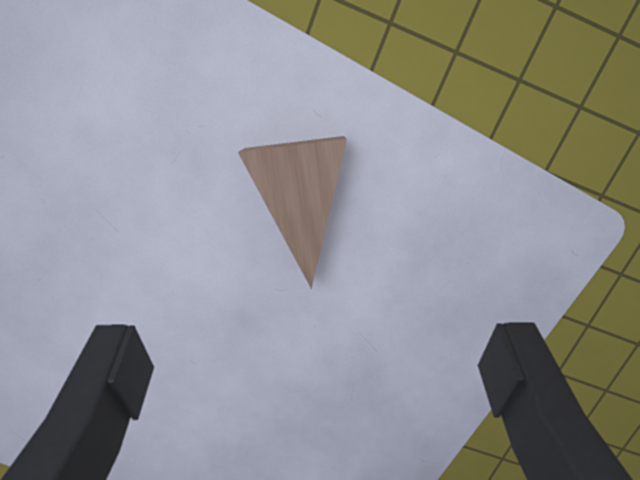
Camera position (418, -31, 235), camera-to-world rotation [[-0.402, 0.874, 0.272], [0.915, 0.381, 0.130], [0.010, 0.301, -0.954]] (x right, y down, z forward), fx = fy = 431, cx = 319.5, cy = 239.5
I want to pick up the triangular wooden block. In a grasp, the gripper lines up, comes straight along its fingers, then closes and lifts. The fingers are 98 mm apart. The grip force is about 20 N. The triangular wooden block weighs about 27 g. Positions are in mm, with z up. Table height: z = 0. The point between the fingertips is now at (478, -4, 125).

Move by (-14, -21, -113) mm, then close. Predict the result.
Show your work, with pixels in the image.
Open fingertips: (197, 194) and (384, 194)
Their height above the table: 12 mm
Way in: clear.
The fingers overlap it by 16 mm from their tips.
Width at the pads: 41 mm
Once gripped, the pads press on it about 20° from head-on.
Weight: about 27 g
Center of mass: (299, 192)
The pads can hold that.
Answer: It's held firmly, and lifts cleanly.

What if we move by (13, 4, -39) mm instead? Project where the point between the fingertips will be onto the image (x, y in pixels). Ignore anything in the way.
(313, 322)

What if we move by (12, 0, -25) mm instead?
(302, 336)
